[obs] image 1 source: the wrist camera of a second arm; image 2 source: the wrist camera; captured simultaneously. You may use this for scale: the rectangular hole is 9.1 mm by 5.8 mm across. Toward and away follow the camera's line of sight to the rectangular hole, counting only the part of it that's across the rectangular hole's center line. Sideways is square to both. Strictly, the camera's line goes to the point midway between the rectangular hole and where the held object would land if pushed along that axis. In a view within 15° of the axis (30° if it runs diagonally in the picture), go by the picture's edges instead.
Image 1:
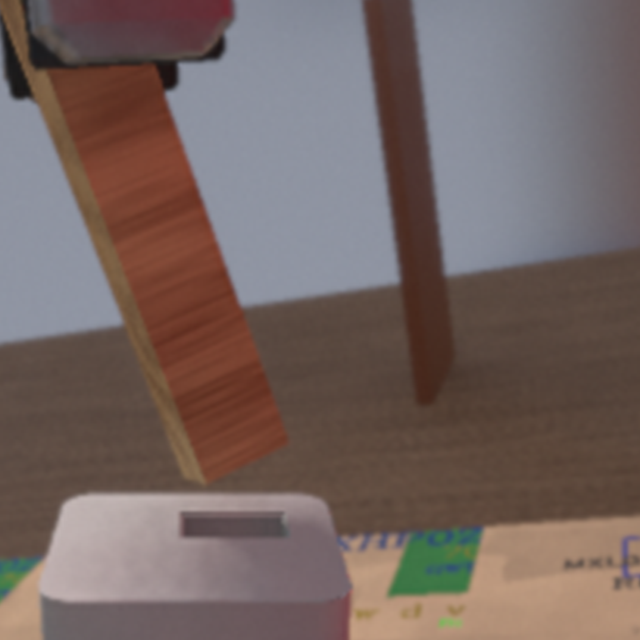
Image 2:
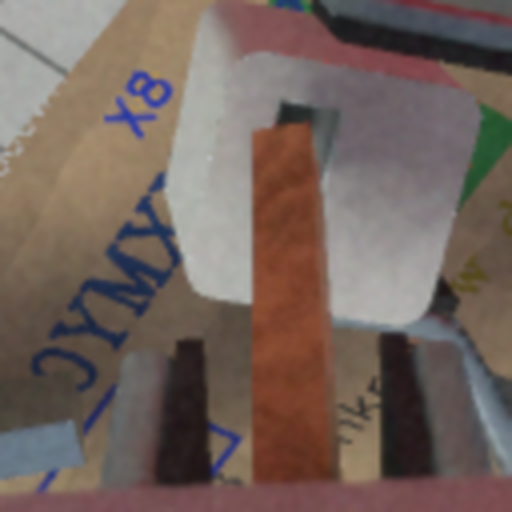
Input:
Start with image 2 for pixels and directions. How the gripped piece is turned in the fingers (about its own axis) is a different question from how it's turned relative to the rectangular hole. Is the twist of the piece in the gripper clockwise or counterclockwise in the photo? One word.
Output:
counterclockwise

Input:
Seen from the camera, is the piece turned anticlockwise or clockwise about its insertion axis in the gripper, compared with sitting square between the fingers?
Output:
Anticlockwise

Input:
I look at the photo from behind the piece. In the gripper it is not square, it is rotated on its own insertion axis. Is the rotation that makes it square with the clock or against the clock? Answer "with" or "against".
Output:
with

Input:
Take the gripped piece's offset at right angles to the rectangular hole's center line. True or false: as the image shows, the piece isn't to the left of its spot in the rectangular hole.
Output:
False

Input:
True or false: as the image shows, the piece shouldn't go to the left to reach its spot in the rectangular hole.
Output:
True

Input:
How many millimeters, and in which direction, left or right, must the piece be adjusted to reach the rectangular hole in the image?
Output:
1.5 mm, right

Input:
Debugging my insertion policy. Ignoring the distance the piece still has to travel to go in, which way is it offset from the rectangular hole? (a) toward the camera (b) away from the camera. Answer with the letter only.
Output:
a

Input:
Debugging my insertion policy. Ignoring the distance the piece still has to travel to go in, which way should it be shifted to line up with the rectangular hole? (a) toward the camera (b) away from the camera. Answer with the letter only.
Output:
b

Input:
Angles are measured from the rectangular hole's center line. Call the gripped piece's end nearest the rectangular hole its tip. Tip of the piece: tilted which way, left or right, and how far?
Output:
16° to the right

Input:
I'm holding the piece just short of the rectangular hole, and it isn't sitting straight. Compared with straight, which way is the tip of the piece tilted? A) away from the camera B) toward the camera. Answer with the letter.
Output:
B

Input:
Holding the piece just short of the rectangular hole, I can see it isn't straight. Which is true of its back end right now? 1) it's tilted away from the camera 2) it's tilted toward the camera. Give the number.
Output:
1

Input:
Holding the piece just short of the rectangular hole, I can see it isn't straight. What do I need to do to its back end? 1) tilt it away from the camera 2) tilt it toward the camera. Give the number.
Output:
2

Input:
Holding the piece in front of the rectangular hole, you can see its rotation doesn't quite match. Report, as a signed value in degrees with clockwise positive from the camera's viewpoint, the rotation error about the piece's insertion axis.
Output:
-24 degrees

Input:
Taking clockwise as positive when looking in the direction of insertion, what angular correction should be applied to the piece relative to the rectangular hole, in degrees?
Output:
24°

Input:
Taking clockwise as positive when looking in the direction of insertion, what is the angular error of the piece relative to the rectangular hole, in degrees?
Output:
-24°
